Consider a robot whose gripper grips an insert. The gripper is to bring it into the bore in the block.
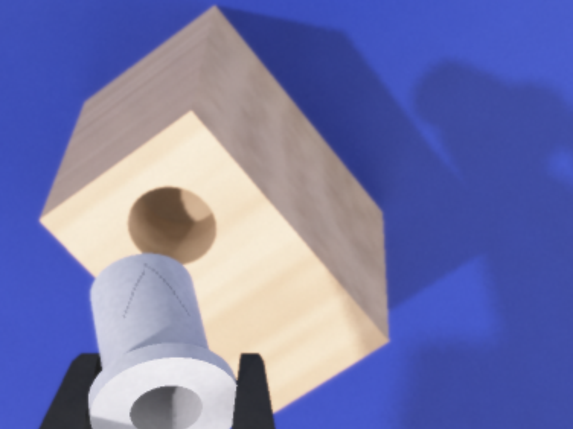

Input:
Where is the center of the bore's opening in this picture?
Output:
(172, 226)
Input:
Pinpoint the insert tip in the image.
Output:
(142, 292)
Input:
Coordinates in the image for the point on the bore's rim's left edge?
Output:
(128, 216)
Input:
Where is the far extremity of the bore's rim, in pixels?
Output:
(163, 264)
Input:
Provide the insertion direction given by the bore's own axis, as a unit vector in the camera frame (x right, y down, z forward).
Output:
[-0.03, -0.57, 0.82]
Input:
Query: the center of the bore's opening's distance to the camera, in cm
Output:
18.5 cm
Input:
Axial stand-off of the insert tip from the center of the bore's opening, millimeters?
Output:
34.5 mm
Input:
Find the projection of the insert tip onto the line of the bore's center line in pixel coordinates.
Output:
(140, 373)
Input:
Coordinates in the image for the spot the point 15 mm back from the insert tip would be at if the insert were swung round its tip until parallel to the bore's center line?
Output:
(124, 371)
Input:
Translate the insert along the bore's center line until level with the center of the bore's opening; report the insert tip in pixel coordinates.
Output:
(174, 153)
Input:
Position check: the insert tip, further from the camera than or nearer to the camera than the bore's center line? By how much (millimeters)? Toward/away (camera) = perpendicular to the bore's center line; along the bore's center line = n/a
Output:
nearer, 10.2 mm
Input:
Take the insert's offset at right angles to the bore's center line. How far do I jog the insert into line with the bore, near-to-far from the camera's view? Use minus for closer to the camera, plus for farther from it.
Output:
+10.2 mm
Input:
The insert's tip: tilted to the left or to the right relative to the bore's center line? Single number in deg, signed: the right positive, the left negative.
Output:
-16
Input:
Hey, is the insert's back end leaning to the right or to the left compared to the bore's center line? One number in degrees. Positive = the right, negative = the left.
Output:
16
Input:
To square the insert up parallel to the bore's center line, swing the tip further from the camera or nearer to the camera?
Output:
further
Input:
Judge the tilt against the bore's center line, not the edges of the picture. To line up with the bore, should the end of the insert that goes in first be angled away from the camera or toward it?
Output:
away
